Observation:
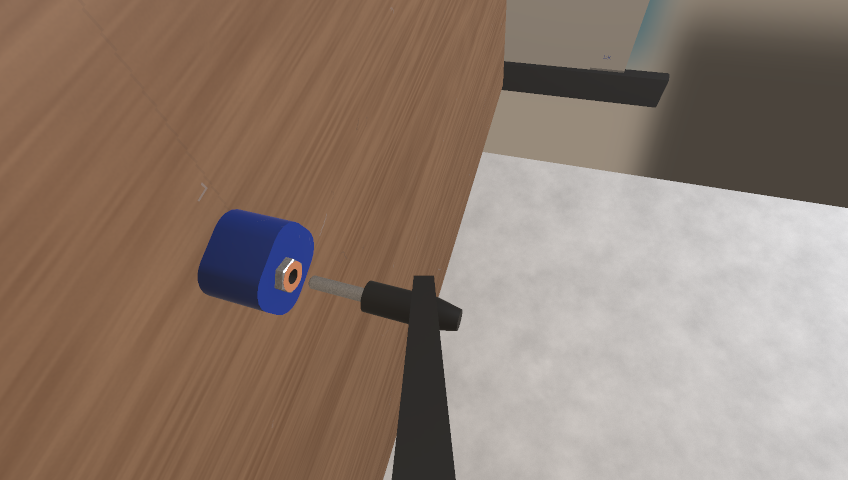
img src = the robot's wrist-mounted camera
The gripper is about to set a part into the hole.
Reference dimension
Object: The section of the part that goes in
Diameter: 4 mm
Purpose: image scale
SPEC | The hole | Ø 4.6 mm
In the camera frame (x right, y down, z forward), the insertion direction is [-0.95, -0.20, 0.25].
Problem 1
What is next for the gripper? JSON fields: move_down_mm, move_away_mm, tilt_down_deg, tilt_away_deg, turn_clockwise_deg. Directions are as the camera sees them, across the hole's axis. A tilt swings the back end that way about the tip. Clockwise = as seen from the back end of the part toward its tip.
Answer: {"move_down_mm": -0.1, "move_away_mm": 0.2, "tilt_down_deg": 0, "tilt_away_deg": 0, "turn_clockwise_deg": 0}
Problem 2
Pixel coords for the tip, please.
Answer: (311, 281)
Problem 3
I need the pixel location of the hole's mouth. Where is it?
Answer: (293, 276)
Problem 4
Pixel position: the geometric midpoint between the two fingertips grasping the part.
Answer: (423, 302)
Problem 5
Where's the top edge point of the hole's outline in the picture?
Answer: (295, 268)
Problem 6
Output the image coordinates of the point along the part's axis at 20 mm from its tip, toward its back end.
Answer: (373, 297)
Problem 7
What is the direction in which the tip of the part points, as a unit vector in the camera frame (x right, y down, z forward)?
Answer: [-0.95, -0.20, 0.25]
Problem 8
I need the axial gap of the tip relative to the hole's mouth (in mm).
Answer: 6.3
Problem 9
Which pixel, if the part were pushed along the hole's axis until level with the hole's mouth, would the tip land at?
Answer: (292, 276)
